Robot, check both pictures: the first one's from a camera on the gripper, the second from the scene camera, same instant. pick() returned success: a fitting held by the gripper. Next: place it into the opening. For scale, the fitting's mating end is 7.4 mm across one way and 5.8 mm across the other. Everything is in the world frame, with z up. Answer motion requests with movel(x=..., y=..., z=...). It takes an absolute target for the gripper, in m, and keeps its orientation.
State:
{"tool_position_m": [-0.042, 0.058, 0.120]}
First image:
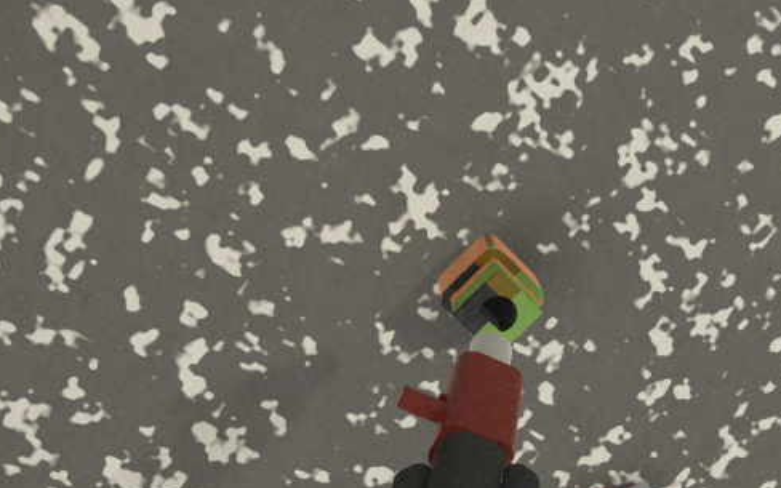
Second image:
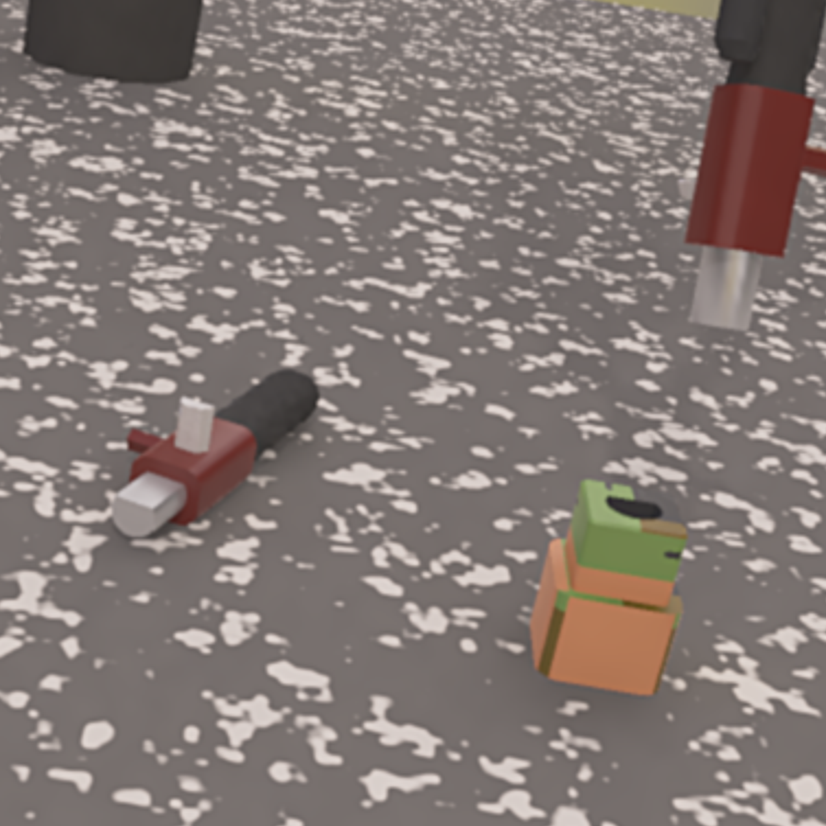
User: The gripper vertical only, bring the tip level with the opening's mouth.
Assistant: movel(x=-0.042, y=0.058, z=0.094)
